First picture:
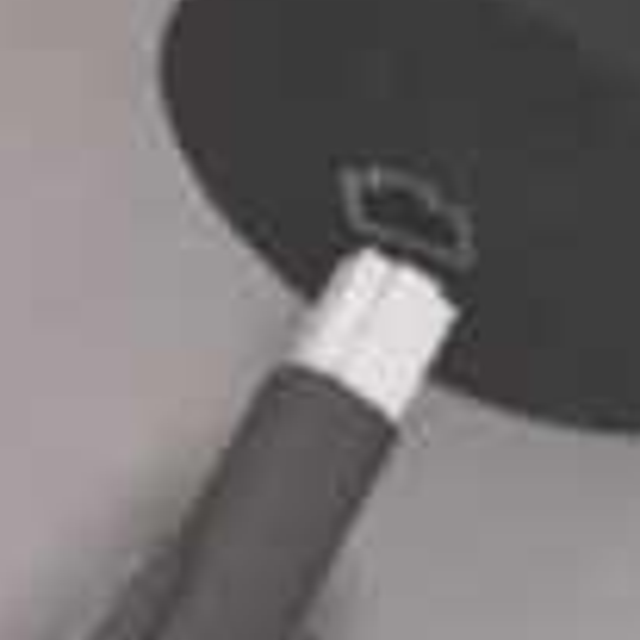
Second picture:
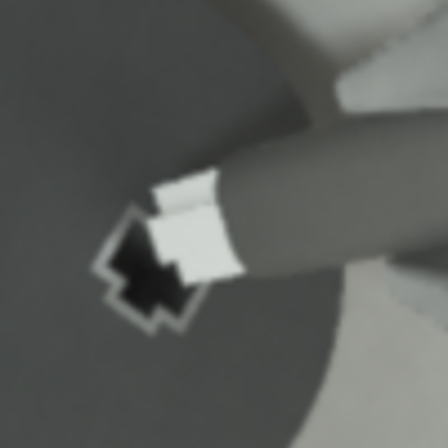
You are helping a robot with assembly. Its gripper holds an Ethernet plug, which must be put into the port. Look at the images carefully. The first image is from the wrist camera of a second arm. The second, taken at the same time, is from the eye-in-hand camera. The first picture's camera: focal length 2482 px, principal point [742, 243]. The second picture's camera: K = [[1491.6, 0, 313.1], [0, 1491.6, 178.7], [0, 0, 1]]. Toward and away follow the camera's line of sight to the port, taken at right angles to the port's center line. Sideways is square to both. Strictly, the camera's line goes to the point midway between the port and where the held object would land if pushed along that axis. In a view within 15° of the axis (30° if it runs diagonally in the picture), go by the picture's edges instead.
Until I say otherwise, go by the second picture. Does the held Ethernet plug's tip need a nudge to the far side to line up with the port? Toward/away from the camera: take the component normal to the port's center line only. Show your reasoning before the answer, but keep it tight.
The second picture: leading end at [190, 228], port at [156, 269]
The first picture: leading end at [400, 284], port at [408, 218]
Let g be the gap along the axis, d the offset away from the second picture's camera, and s the offset downward in the second picture
s ≈ -4.7 mm
In the second picture it looks 4.0 mm out along the axis: 0.46 g + 0.89 d + 0.02 s = 4.0
In the first picture it looks 6.3 mm out along the axis: 0.86 g + 0.44 d - 0.25 s = 6.3
Solving: g = 4.9 mm, d = 2.1 mm
Final answer: no
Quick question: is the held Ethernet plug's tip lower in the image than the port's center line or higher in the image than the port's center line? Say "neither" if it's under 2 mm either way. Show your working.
Leading end at [190, 228], port at [156, 269]
Gap along the axis ≈ 4.8 mm
Pushed straight in, it lands at [171, 229]
Its miss has a component of 39.0 px toward the top of the picture
Scale that way ≈ 8.28 px/mm
Offset = 39.0 / 8.28 = 4.7 mm
Final answer: higher
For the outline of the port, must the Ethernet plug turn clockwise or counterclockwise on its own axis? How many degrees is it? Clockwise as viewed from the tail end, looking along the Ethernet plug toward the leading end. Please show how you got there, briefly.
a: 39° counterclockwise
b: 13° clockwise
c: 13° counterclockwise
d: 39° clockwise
Across its leading end, its midline runs from [176, 182] to [205, 275]
Matched to the port, that would run from [154, 201] to [226, 256]
So it's rolled about 39° clockwise
Final answer: a
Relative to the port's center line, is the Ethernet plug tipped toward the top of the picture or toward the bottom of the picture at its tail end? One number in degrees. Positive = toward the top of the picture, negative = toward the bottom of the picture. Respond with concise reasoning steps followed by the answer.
Leading end at [190, 228]
30 mm back along its center line: [348, 190]
If it were straight, that would be at [333, 222]
The difference has a component of 31.3 px toward the top of the picture
At about 9.75 px/mm, that's 31.3 / 9.75 = 3.2 mm
Its tail end leans asin(3.2 / 30) = 6° that way, so its leading end points toward the bottom of the picture
Final answer: 6
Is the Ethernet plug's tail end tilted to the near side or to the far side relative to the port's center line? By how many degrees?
far side, 4°
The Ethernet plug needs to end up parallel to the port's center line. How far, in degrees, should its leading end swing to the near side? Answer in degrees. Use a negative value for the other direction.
-4
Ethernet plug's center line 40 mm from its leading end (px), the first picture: [218, 612]
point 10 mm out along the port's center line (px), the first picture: [363, 288]
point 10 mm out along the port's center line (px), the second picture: [196, 269]
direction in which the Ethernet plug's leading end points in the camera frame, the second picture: [-0.61, 0.16, 0.78]
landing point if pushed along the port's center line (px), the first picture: [421, 250]
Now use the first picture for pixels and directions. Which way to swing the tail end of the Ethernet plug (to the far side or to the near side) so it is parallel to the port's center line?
near side
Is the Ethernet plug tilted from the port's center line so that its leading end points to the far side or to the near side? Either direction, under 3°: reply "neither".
near side
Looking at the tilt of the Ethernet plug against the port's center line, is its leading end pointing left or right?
left
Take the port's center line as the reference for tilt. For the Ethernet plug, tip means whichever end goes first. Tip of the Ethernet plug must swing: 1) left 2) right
2
